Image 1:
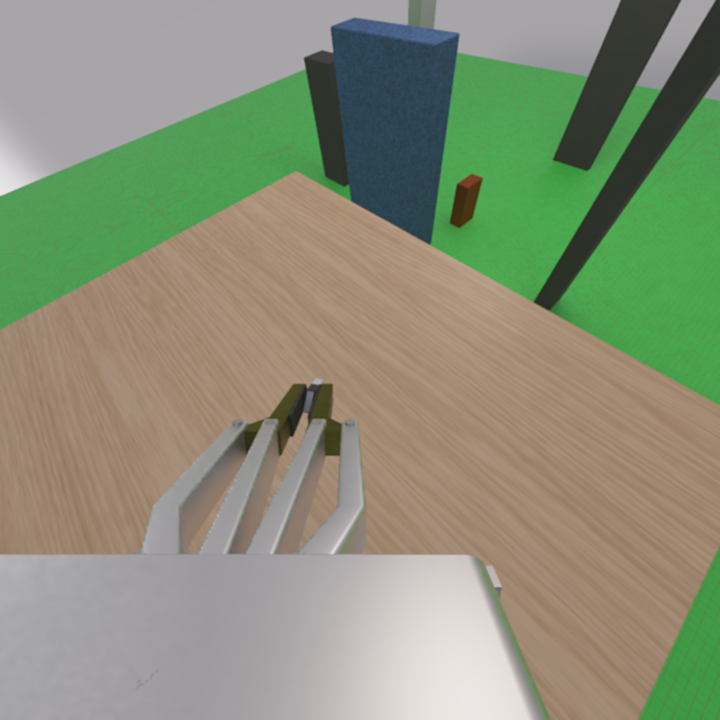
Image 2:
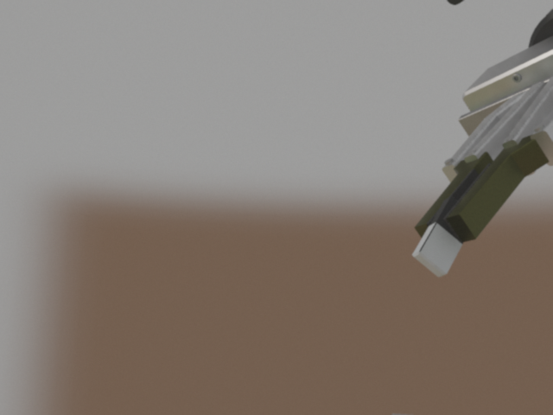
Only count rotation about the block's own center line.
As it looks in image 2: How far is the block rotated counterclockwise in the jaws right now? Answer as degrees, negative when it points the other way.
13
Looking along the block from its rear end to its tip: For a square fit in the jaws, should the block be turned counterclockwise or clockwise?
Counterclockwise
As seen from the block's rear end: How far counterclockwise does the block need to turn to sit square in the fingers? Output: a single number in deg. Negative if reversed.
13
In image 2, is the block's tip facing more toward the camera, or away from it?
Toward
